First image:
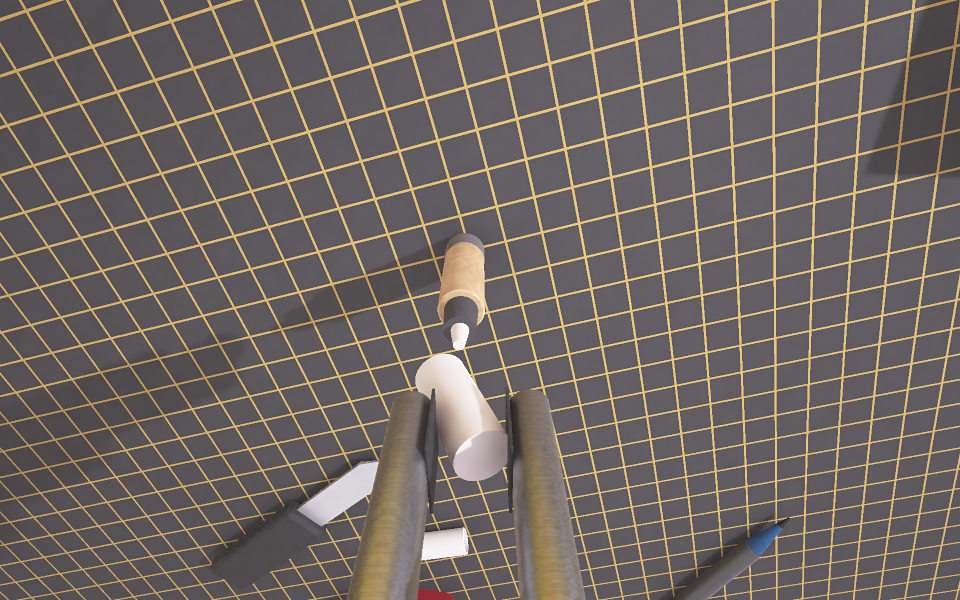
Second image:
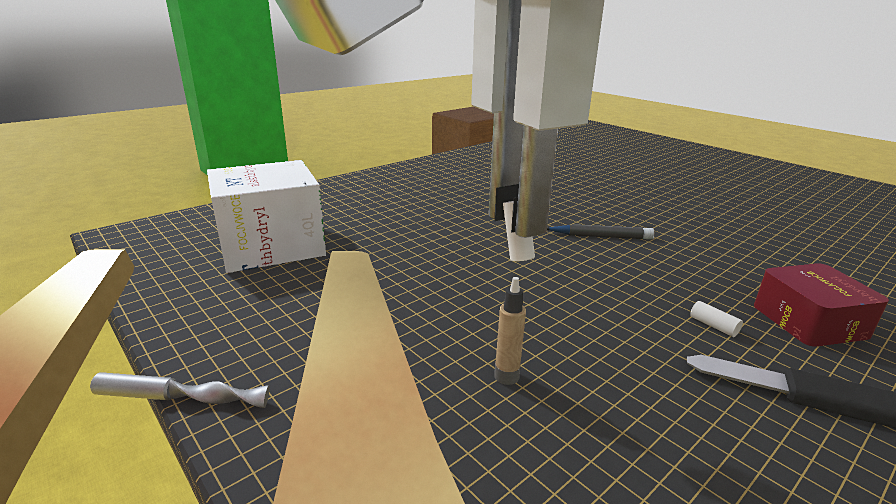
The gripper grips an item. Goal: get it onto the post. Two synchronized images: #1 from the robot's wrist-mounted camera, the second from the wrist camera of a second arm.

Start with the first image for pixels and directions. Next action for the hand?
Swing the item's back end 20.7 degrees to the left and 2.7 degrees further from the camera, pivoting on its leading end. Move the item 4.2 mm to the right and 0.6 mm nearer to the camera. Then guide it straight on.
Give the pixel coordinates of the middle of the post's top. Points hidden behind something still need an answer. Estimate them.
(458, 345)
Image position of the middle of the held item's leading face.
(439, 375)
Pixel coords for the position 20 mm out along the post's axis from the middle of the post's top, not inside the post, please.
(456, 390)
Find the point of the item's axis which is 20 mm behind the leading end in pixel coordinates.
(466, 425)
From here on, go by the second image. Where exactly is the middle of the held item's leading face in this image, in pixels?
(522, 258)
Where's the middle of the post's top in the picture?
(515, 278)
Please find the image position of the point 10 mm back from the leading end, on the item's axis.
(520, 239)
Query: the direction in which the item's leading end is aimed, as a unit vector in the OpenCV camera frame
[0.15, 0.98, 0.14]
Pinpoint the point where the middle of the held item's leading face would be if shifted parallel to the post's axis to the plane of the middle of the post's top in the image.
(520, 281)
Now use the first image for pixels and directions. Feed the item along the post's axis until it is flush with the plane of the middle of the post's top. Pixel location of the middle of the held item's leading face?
(443, 345)
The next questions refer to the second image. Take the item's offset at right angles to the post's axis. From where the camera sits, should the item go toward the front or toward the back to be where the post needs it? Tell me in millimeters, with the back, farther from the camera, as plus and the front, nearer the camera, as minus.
+3.3 mm
